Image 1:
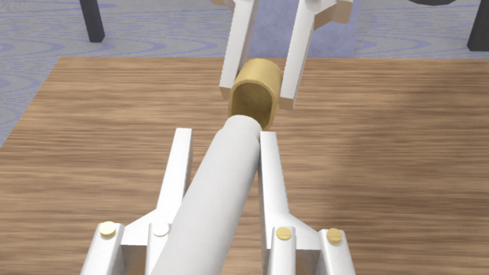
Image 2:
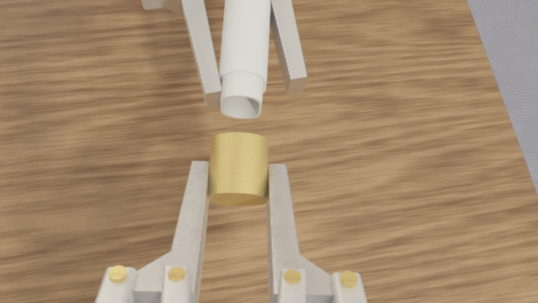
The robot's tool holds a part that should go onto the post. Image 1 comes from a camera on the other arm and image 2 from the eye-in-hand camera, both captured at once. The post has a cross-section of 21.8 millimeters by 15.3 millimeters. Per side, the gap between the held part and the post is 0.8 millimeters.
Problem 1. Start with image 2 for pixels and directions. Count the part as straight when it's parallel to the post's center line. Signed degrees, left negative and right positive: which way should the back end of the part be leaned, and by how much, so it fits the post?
-2°
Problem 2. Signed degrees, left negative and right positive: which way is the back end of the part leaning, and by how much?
+2°
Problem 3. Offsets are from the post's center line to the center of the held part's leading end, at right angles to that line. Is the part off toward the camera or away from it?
toward
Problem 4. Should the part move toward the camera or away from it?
away
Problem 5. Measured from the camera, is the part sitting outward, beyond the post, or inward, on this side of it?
Inward
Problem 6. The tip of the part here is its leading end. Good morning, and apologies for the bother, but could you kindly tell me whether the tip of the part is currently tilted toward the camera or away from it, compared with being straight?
Toward
